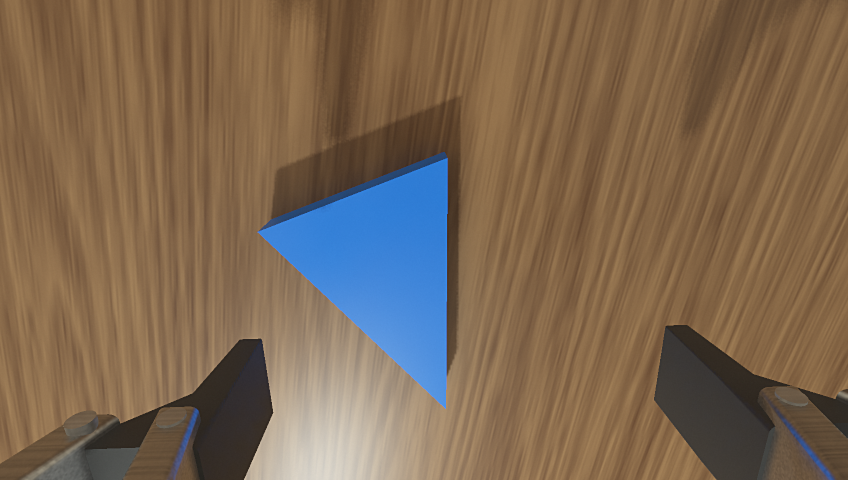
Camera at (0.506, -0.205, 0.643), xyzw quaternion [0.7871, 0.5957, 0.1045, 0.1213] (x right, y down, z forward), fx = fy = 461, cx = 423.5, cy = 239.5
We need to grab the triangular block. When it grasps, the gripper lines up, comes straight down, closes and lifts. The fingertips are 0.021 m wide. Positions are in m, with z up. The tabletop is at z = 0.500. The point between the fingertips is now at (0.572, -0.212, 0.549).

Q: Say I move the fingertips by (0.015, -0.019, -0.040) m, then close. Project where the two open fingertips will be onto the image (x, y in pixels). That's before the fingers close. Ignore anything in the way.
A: (267, 354) and (548, 345)

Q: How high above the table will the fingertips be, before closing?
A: 0.009 m

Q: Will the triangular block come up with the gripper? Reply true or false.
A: true
